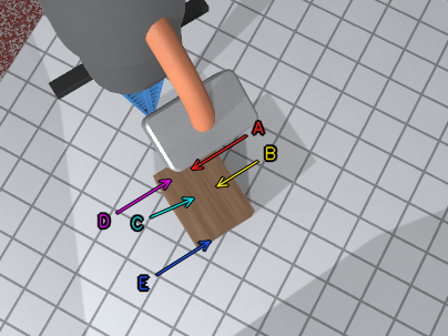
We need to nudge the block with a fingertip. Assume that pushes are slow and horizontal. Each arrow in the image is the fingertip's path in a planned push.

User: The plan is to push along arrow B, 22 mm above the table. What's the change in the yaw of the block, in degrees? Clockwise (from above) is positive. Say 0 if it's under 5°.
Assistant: 0
